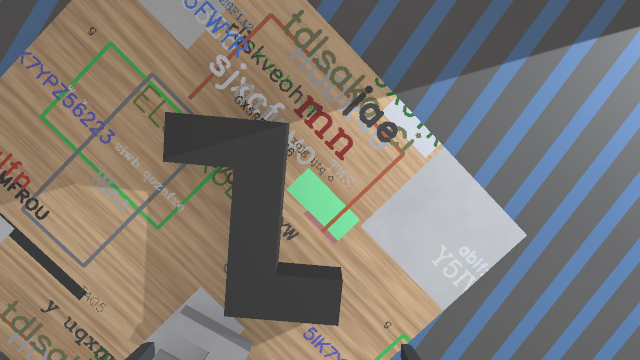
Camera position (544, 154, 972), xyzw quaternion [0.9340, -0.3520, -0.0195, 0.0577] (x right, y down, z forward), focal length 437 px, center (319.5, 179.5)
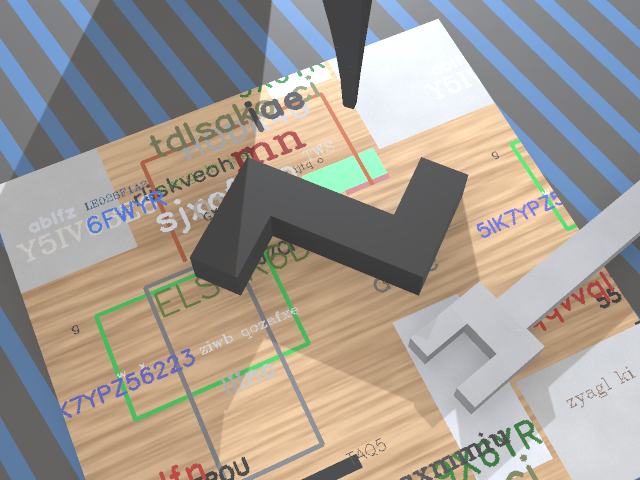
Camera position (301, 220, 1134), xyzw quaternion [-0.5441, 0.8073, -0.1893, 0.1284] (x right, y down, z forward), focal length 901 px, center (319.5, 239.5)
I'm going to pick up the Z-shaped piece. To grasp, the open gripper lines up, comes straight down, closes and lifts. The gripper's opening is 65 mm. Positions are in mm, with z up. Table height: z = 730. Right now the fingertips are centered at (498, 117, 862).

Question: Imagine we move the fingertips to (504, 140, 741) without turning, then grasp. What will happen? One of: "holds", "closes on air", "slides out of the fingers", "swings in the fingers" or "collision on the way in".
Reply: holds

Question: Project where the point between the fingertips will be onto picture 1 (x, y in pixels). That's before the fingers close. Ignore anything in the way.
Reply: (278, 195)

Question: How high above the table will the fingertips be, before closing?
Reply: 11 mm
